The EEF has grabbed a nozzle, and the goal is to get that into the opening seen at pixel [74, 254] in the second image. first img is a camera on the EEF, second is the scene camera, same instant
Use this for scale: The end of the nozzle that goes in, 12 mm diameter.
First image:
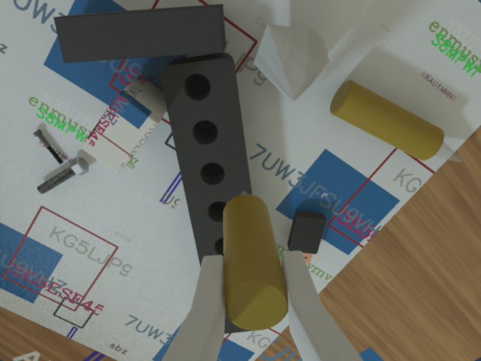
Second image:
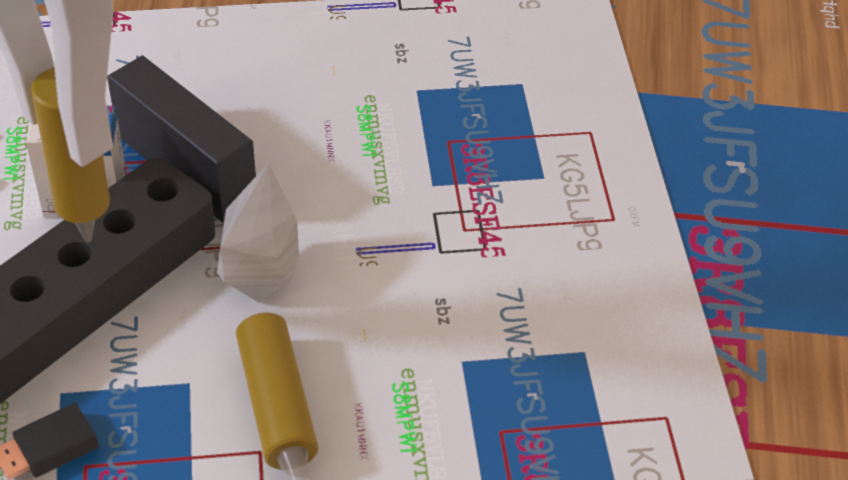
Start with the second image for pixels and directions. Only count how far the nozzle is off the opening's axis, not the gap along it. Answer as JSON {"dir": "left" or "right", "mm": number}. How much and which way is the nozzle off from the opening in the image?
{"dir": "right", "mm": 6}

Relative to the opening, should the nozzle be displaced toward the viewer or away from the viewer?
Away from the viewer

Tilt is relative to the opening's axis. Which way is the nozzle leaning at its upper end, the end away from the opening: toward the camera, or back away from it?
Toward the camera
